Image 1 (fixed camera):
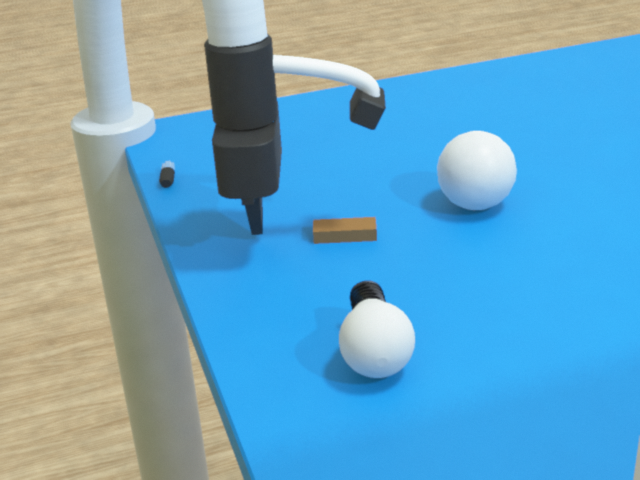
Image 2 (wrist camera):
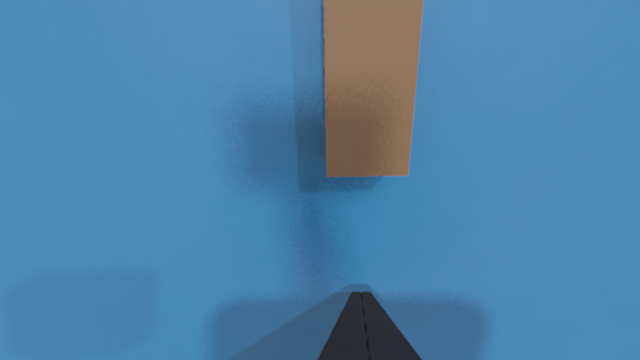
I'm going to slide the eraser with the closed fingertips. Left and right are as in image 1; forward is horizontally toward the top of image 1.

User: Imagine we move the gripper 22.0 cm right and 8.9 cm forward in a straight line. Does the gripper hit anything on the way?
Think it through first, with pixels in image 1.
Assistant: Path of the gripper's tip: (257, 233) to (495, 175)
Height above the table: 0.7 cm to 0.7 cm
After 16.7 cm, a finger hits the ball at (437, 168).
Answer: Yes.
